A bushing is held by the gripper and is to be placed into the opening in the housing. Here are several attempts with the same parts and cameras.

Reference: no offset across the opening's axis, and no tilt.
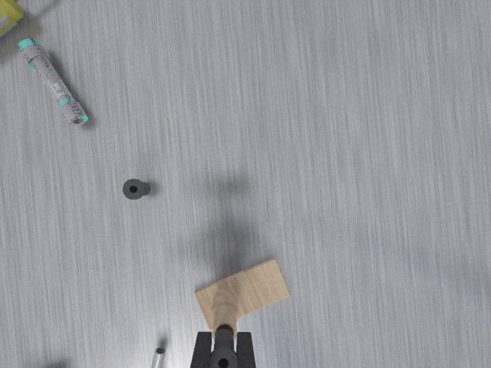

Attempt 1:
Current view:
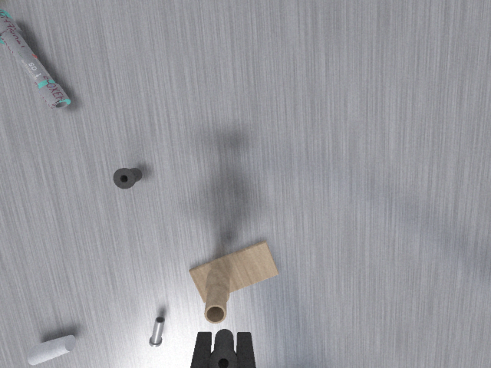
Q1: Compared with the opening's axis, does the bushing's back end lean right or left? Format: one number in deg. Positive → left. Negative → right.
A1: +0.5

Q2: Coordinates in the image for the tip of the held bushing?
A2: (224, 338)

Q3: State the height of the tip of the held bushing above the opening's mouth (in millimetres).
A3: 19.1

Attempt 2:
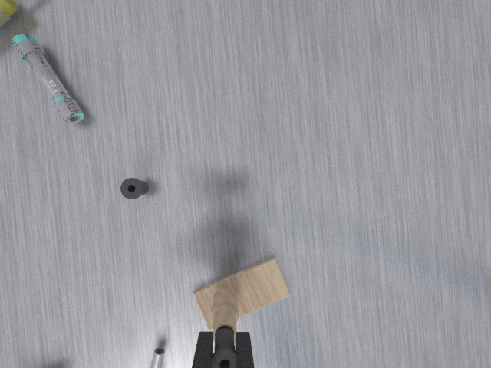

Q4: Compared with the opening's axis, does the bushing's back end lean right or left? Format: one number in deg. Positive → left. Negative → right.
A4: -1.4

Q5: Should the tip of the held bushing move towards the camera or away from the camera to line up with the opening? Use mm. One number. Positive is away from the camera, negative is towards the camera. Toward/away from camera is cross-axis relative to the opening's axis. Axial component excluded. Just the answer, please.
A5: +0.1

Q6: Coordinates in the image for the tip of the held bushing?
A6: (224, 337)

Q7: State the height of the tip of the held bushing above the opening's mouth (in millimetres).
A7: 2.6

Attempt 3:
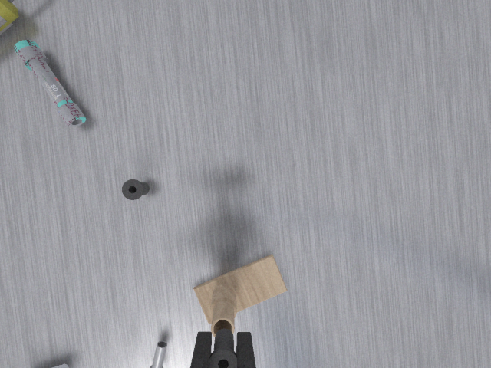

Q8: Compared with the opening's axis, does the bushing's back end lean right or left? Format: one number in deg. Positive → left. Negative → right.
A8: 0.0

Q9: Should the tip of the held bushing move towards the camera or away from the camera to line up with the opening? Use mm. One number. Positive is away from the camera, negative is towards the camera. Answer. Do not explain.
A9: +1.1

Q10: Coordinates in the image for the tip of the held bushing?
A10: (224, 337)

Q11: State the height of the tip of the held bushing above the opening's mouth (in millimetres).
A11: 9.6

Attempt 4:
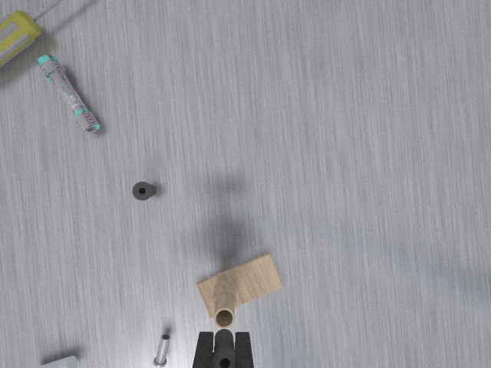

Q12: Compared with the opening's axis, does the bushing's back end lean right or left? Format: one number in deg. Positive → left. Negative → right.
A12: -2.5

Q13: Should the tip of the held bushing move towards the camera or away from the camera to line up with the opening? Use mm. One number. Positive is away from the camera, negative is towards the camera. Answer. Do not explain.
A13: +1.6

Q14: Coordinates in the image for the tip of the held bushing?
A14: (223, 338)

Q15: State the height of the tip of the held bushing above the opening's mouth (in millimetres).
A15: 23.4

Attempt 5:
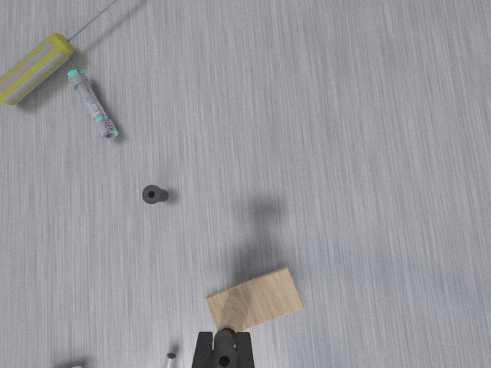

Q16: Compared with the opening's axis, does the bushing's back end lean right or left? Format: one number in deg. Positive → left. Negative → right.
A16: -11.1

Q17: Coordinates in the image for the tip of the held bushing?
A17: (223, 339)

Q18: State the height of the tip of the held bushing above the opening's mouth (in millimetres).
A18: 2.7

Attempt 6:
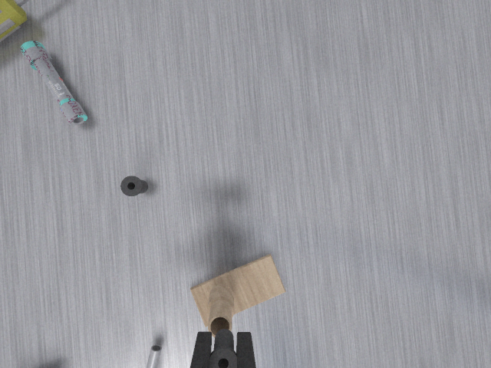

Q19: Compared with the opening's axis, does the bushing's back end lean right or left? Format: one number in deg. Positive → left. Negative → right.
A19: +0.6

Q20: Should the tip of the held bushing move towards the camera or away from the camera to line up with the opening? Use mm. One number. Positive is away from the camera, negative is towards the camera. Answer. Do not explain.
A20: -3.1

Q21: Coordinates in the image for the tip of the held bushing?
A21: (224, 338)

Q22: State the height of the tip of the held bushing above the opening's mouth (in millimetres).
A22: 5.9

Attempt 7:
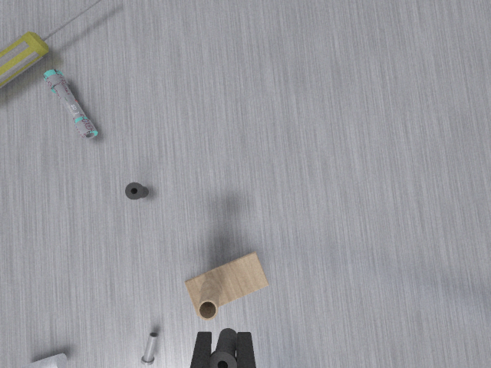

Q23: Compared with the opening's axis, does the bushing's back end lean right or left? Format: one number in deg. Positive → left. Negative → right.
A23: +7.2

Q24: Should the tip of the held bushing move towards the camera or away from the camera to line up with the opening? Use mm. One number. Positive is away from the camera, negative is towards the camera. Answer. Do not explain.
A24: -0.4

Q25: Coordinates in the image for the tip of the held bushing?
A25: (228, 336)

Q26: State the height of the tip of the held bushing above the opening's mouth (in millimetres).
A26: 30.9
